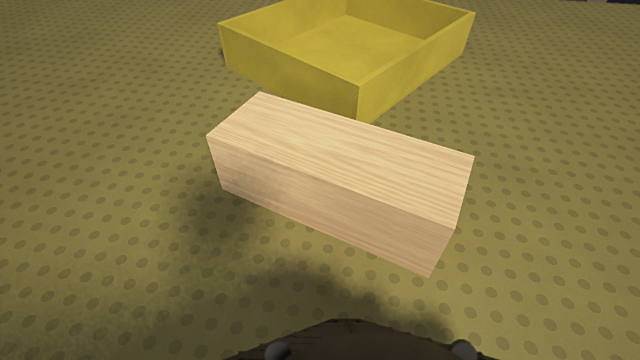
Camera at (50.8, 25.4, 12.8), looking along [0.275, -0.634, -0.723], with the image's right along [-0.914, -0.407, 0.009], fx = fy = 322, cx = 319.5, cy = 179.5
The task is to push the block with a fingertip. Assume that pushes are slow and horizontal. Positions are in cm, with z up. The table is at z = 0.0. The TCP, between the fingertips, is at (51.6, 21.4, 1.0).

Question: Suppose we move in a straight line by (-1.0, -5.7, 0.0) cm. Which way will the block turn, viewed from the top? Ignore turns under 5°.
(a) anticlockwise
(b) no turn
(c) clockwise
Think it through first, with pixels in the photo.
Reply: The push goes from (345, 330) to (410, 219).
In the photo, it goes mostly up.
The center of mass is at (334, 174). Projected to the push's height, it's at (334, 185).
The push's line passes right of the center of mass.
Pushing up, right of the center of mass, turns it counterclockwise.
Answer: a
